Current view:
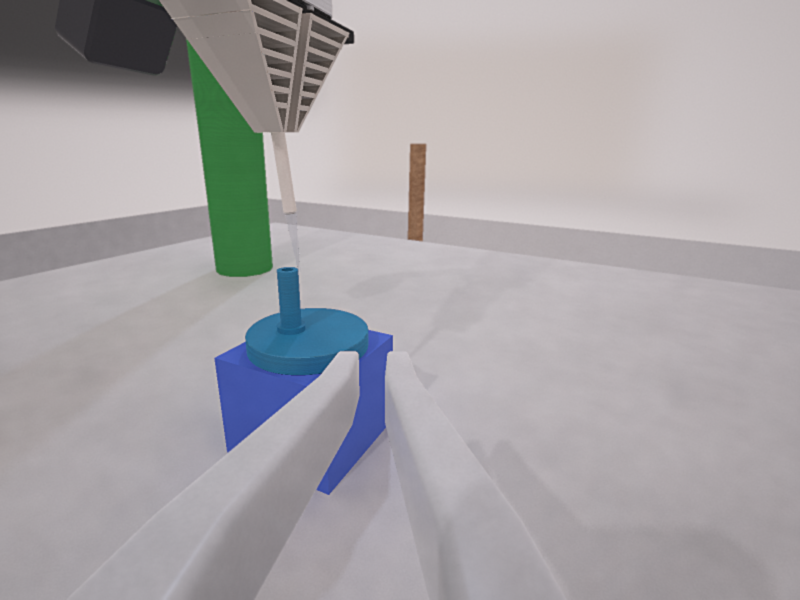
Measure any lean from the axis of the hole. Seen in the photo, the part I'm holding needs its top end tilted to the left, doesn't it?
No

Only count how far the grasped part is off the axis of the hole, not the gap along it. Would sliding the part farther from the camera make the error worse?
No

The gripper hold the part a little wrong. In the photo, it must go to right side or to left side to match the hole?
Left side

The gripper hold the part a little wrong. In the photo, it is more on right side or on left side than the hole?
Right side
